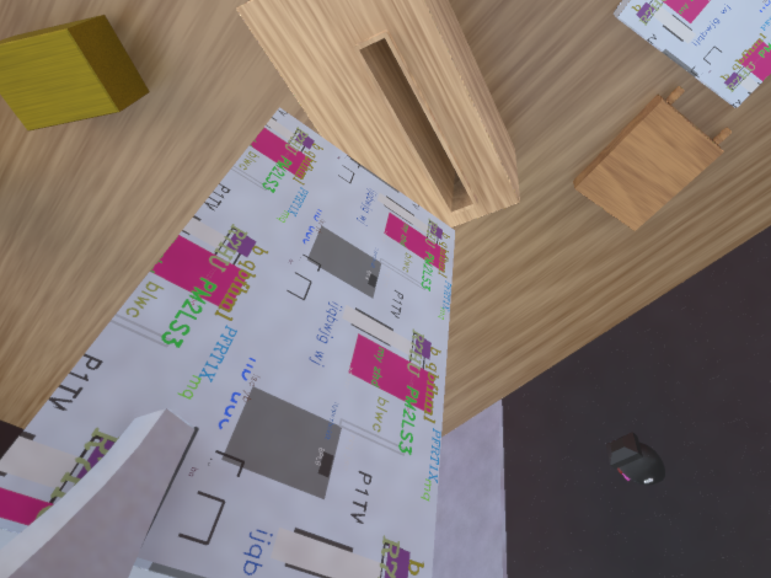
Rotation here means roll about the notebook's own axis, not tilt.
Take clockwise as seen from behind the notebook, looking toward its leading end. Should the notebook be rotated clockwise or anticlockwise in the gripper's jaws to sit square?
Clockwise
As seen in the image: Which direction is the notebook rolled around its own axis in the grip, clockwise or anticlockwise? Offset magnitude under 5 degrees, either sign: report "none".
Anticlockwise
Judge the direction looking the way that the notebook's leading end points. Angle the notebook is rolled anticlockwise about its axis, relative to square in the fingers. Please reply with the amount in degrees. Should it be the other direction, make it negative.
24.2
